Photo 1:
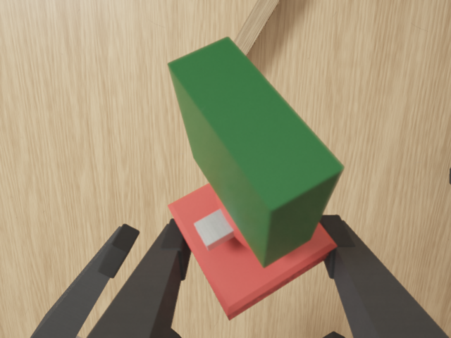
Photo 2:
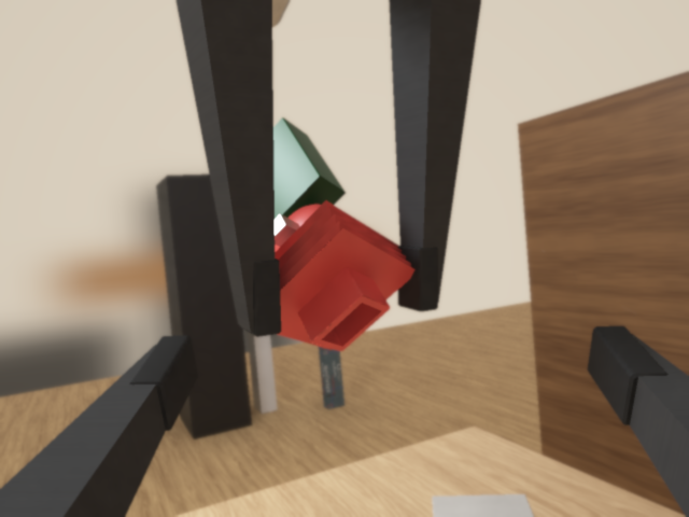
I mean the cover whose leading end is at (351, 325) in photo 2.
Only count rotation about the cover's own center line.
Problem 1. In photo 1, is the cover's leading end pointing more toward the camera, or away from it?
away

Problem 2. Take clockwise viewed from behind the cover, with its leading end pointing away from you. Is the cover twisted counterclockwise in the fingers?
yes
